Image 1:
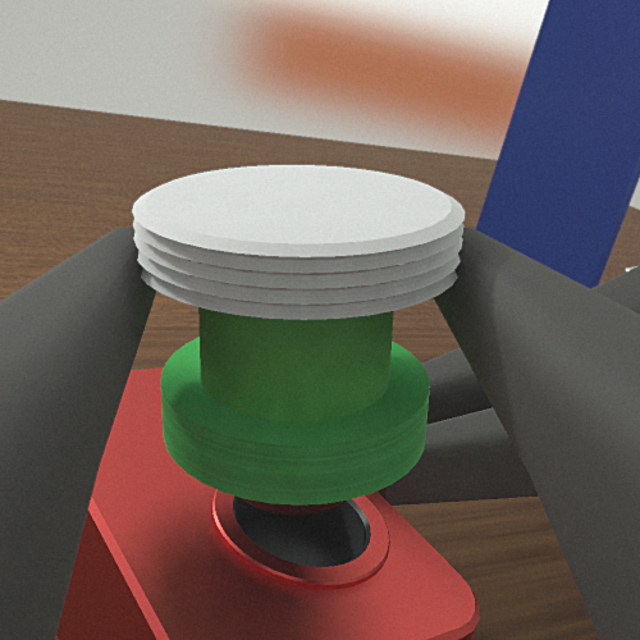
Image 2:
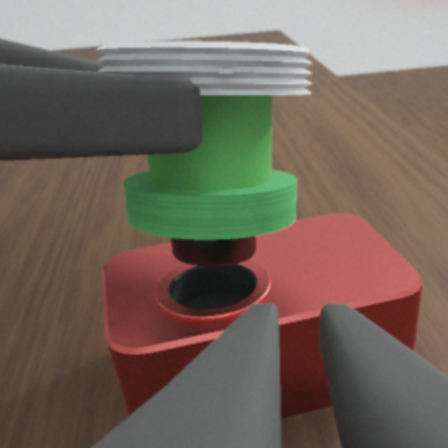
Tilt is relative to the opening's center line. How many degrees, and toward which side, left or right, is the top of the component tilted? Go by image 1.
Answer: 12 degrees, left

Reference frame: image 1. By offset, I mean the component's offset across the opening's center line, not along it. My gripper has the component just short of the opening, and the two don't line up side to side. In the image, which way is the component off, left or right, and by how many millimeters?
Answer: Left, 3.9 mm
